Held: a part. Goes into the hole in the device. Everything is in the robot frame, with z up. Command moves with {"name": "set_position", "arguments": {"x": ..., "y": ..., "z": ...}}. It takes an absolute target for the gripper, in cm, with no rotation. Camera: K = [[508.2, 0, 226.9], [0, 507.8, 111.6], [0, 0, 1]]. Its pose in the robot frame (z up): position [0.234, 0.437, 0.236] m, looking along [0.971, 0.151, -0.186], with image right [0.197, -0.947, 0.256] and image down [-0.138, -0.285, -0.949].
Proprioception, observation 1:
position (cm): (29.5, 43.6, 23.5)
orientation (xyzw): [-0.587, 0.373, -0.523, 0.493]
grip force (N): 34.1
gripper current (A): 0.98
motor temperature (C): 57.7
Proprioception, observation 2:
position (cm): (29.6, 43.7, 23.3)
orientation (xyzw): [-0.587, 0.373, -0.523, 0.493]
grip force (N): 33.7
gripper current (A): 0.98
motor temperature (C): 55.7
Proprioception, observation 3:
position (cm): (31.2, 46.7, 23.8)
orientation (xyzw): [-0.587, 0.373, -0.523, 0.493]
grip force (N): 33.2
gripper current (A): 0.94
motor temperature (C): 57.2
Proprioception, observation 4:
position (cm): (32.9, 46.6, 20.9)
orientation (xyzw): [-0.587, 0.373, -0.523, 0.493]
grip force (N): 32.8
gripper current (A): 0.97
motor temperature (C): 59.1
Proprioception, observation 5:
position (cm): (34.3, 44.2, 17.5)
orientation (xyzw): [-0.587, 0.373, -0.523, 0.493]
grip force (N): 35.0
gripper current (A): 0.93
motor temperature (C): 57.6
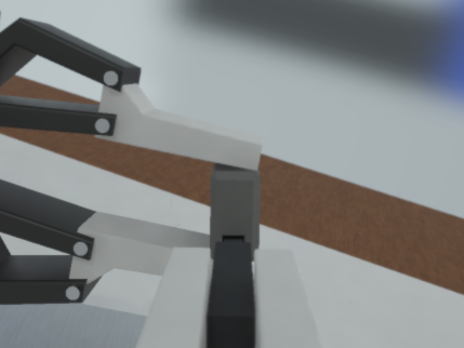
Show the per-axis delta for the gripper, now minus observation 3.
(3.1, -2.5, -6.3)
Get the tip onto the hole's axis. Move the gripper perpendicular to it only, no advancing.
{"name": "set_position", "arguments": {"x": 34.3, "y": 44.2, "z": 17.5}}
